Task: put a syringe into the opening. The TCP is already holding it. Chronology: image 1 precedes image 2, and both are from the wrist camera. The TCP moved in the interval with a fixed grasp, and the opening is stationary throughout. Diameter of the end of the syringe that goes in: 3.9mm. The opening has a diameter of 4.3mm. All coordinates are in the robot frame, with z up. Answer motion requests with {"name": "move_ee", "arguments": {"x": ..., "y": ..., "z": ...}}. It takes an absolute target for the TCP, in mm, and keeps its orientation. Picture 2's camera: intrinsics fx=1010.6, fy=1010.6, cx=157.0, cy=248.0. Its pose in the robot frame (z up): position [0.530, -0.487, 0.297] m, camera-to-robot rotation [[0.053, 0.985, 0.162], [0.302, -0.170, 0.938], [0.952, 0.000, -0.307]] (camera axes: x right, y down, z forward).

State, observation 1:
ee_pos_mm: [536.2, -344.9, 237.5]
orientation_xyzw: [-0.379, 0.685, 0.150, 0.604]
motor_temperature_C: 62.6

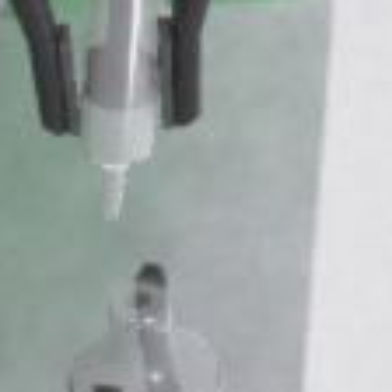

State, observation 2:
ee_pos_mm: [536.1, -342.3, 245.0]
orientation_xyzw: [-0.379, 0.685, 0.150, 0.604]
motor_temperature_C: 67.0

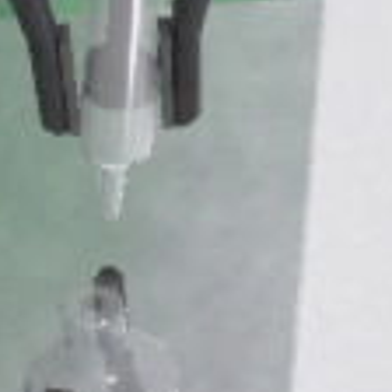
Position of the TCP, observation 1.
[536.2, -344.9, 237.5]
